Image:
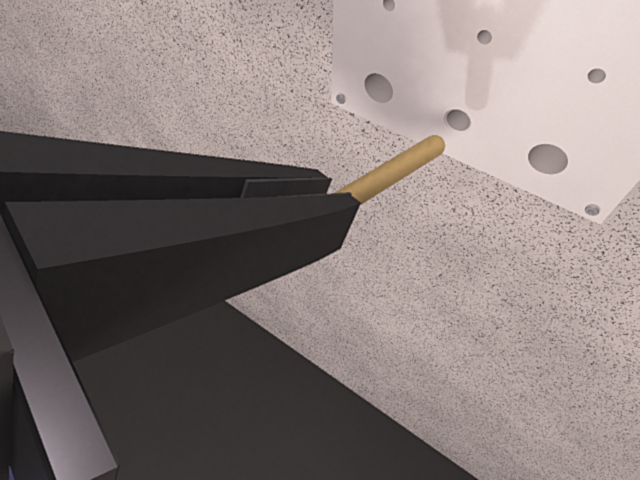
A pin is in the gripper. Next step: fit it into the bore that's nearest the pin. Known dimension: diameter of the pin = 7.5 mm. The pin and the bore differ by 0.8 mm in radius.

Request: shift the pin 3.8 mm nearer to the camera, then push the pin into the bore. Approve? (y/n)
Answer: No. That move goes the wrong way. Swing the pin's rear end 16 degrees to the right, pivoting on its tip. Move the pin 3.8 mm further from the camera. Then guide it straight in.
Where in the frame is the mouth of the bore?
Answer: (457, 121)
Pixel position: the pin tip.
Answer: (441, 141)
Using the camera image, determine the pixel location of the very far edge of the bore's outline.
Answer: (451, 129)
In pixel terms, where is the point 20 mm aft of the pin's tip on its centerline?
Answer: (399, 167)
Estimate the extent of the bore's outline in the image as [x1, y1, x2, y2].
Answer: [445, 110, 469, 132]
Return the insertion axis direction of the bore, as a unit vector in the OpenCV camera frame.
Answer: [0.57, -0.68, 0.46]
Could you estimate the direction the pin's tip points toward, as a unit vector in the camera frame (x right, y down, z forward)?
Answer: [0.78, -0.49, 0.39]
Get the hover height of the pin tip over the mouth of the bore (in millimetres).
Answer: 16.6 mm
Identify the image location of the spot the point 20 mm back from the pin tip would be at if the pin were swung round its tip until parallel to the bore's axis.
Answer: (413, 178)
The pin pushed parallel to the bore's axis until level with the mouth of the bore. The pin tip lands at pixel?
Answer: (462, 114)
